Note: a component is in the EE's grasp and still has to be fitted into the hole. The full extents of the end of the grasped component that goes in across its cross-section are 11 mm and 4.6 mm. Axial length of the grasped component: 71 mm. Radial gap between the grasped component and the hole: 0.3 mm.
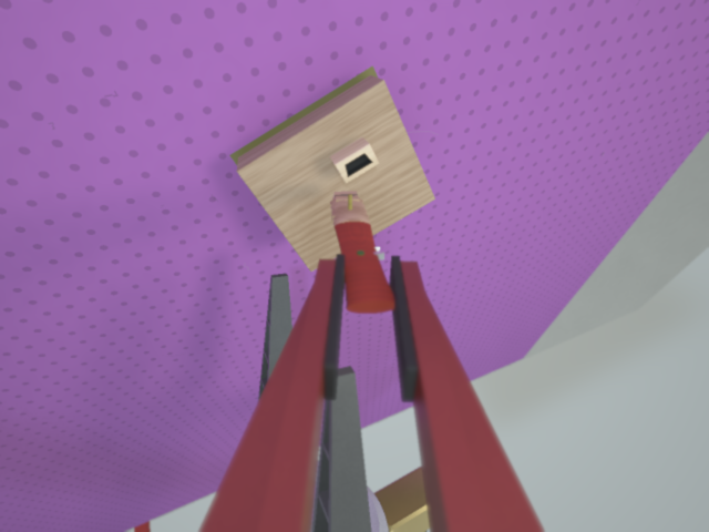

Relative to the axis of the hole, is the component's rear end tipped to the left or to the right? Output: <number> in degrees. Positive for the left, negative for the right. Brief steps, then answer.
Tip at (345, 196)
50 mm back along its center line: (361, 262)
If it were straight, that would be at (380, 258)
The difference has a component of 18.8 px to the left
At about 3.45 px/mm, that's 18.8 / 3.45 = 5.4 mm
Its rear end leans asin(5.4 / 50) = 6° that way, so its tip points to the right
=> 6
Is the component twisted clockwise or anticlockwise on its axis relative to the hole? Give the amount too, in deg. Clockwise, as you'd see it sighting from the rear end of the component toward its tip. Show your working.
Across its tip, its midline runs from (332, 197) to (358, 196)
Matched to the hole, that would run from (334, 202) to (356, 190)
So it's rolled about 29° clockwise
=> clockwise, 29°
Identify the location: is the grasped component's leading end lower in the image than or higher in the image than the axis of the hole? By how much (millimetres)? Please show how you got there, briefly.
Tip at (345, 196), hole at (357, 164)
Gap along the axis ≈ 5.7 mm
Pushed straight in, it lands at (342, 191)
Its miss has a component of 26.3 px toward the bottom of the picture
Scale that way ≈ 2.46 px/mm
Offset = 26.3 / 2.46 = 10.7 mm
=> lower, 10.7 mm
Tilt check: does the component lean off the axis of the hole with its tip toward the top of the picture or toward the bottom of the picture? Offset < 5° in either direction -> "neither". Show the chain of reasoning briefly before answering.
Tip at (345, 196)
50 mm back along its center line: (361, 262)
If it were straight, that would be at (380, 258)
The difference has a component of 2.8 px toward the bottom of the picture
At about 3.08 px/mm, that's 2.8 / 3.08 = 0.9 mm
Its rear end leans asin(0.9 / 50) = 1° that way, so its tip points toward the top of the picture
=> neither
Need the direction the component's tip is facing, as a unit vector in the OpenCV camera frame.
[-0.10, -0.52, 0.85]
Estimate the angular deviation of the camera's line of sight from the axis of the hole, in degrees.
20°
